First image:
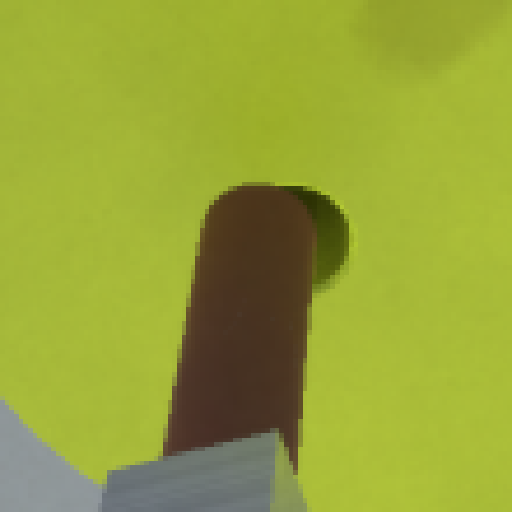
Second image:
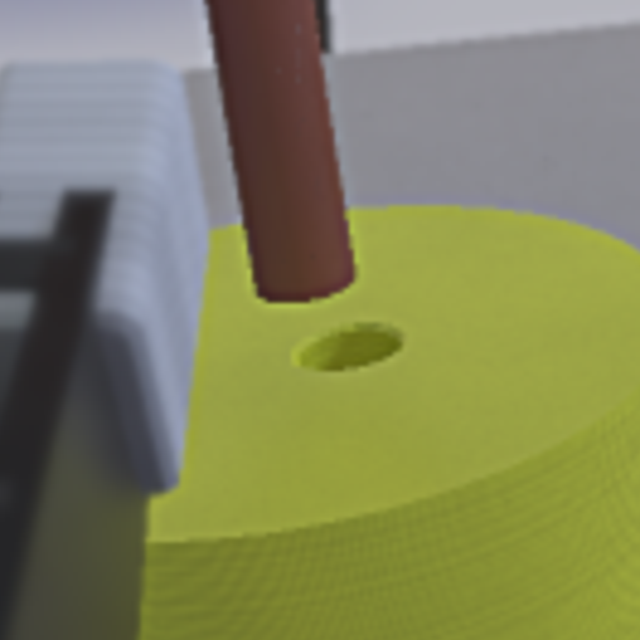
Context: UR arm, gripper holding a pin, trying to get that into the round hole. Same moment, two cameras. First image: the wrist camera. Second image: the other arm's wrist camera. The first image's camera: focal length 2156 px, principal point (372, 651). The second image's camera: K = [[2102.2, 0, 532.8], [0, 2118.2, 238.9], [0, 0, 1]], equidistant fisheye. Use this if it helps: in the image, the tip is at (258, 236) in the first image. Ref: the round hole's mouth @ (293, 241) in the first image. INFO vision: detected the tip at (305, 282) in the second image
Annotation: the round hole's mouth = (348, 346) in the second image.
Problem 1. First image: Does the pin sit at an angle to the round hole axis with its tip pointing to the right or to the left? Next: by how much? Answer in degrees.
right, 1 degree
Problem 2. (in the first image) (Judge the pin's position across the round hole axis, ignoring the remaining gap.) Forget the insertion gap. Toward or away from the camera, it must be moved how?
Away from the camera
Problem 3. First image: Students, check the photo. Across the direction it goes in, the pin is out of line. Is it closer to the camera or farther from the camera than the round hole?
Closer
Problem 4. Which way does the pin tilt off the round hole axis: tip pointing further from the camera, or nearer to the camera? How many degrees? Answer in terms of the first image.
further, 1 degree
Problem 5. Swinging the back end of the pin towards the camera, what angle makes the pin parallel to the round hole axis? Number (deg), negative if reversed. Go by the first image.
-1
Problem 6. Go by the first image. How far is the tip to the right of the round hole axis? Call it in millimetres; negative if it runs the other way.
-4
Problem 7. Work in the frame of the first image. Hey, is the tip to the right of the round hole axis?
no
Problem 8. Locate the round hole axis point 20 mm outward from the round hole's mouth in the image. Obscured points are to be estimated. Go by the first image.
(287, 338)
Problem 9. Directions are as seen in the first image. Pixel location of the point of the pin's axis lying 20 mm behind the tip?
(245, 335)
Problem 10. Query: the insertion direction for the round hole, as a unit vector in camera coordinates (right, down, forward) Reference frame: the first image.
[0.00, -0.62, 0.78]
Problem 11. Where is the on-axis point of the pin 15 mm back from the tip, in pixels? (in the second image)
(283, 154)
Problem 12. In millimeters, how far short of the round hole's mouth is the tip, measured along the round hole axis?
11 mm
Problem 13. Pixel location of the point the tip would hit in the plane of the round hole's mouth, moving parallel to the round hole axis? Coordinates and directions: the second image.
(320, 371)
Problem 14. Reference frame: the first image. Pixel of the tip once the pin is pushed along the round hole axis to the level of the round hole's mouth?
(262, 187)
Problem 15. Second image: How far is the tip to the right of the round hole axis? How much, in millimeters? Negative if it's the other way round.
-4
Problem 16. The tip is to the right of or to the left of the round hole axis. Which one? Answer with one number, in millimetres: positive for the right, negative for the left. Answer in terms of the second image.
-4
